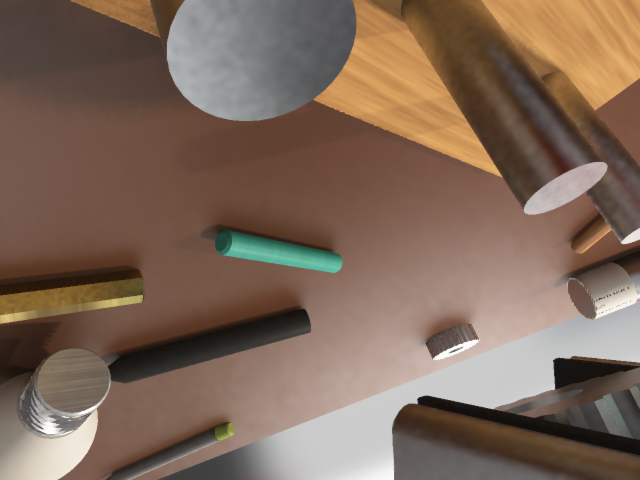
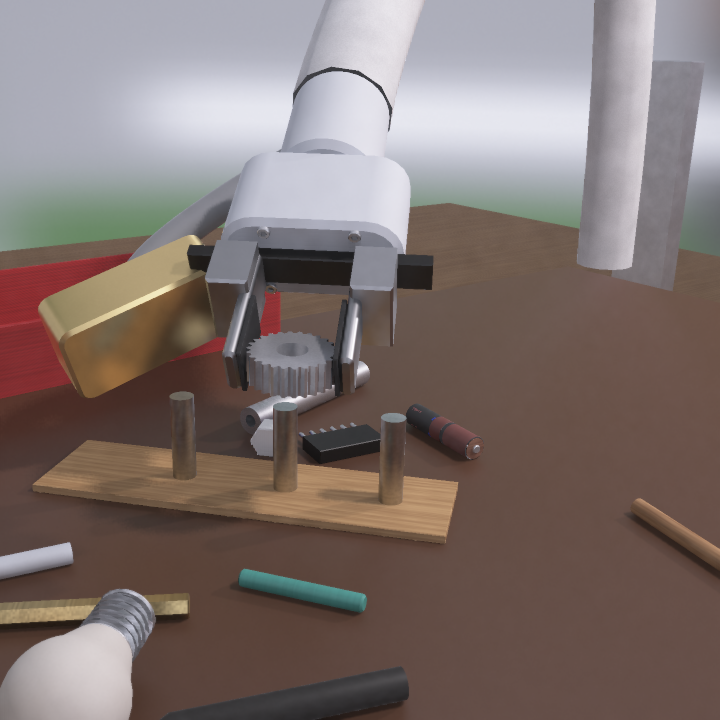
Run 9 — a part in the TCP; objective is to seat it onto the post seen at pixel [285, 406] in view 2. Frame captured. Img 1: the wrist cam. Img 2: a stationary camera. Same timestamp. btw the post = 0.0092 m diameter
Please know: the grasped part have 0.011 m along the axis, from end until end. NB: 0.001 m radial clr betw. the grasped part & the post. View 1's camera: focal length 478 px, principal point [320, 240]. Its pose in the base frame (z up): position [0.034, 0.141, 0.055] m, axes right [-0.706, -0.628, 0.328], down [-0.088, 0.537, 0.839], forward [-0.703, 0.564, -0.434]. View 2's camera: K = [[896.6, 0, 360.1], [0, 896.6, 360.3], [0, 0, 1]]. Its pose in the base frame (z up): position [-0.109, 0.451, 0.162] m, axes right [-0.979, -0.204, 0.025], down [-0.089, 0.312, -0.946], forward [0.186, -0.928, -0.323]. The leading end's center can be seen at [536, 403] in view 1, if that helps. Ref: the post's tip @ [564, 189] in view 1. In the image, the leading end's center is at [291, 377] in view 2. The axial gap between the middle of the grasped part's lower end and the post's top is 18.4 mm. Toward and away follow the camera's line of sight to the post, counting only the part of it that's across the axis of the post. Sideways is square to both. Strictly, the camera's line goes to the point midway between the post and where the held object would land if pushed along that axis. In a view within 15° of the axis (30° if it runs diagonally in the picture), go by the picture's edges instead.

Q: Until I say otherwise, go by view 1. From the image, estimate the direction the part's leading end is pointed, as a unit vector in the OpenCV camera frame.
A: [-0.29, -0.89, 0.35]
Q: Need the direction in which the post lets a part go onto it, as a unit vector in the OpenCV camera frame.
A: [-0.33, -0.84, 0.43]
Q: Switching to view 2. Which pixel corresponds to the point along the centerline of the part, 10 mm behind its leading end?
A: [292, 351]
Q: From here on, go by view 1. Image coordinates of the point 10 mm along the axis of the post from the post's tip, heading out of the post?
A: [620, 270]
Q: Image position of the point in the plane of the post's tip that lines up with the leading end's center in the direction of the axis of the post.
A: [467, 274]
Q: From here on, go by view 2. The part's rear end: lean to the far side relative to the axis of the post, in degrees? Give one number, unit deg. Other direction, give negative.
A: -6
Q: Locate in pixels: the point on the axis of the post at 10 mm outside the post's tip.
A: [285, 381]
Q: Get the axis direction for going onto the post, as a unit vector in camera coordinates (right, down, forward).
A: [-0.03, 0.95, 0.32]
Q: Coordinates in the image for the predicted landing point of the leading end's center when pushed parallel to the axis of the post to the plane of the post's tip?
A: [291, 426]
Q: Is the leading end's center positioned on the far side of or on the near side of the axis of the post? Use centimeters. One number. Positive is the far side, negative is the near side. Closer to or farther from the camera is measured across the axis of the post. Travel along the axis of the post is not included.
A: -1.9
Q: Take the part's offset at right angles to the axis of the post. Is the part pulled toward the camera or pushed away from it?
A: pulled
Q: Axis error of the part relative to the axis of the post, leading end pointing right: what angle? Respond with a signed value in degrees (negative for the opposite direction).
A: -1
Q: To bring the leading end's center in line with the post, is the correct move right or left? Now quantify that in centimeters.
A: Left, 0.2 cm
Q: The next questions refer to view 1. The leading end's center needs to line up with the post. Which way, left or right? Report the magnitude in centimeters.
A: Right, 1.5 cm
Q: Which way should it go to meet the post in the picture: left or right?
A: Right
